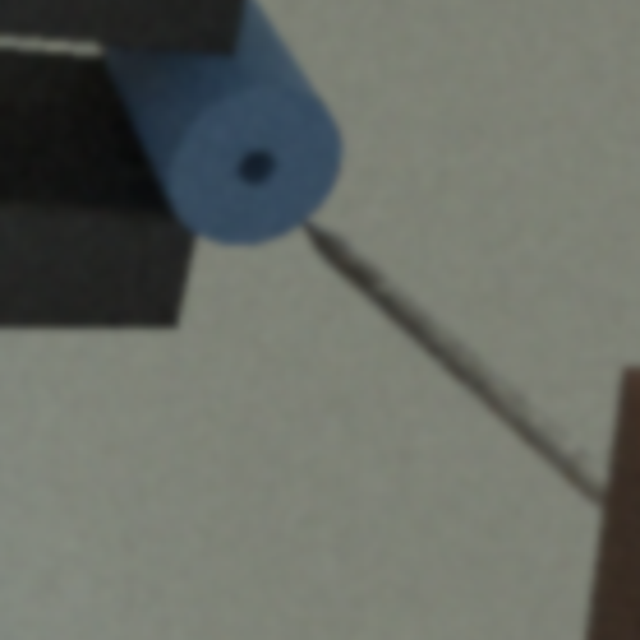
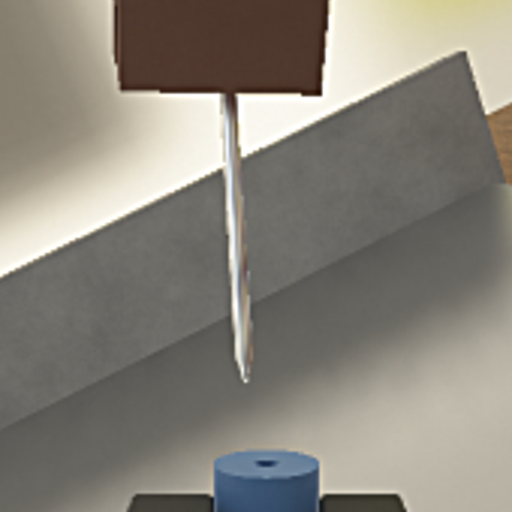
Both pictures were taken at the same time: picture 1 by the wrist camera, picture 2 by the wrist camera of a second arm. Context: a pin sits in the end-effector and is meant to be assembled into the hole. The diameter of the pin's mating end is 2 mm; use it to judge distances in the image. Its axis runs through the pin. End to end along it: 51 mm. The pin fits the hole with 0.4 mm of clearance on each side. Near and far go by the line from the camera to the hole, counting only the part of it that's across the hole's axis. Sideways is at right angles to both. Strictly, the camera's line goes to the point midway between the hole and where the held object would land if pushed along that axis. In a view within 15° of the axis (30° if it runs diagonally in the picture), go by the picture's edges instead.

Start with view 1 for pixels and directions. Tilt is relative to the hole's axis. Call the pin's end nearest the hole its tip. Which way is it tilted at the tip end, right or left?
left

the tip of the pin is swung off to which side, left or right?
left

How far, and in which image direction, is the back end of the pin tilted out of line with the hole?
15° to the right

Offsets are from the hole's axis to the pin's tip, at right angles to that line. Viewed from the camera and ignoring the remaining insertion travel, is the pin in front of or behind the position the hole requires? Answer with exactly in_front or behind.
in_front

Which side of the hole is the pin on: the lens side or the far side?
the lens side
